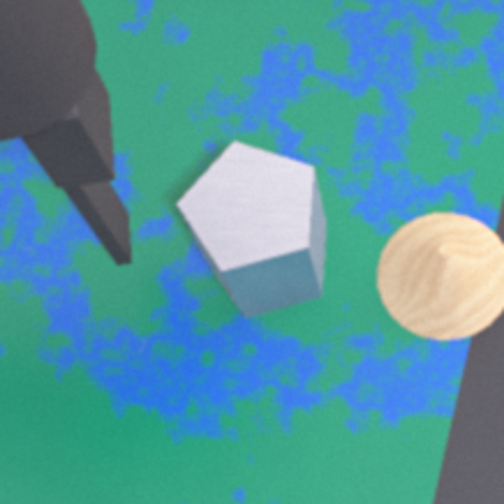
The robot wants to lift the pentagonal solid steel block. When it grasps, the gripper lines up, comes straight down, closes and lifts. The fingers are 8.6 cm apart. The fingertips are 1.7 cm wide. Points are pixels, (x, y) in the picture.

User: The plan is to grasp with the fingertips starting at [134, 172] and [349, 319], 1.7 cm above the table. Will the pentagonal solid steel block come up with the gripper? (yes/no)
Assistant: yes
